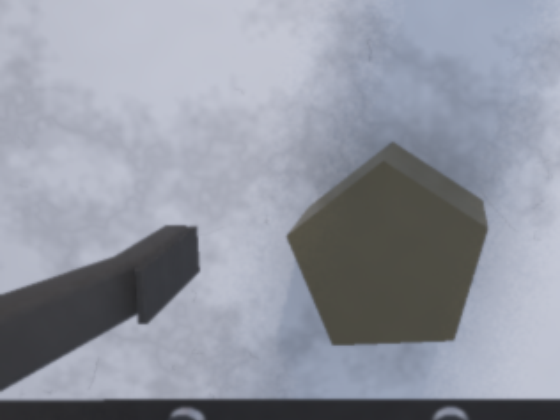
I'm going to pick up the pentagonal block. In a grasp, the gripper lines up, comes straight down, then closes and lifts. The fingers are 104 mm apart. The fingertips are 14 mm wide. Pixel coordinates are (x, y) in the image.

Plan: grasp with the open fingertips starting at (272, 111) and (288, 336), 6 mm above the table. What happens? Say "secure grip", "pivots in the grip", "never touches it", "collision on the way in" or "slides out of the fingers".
never touches it
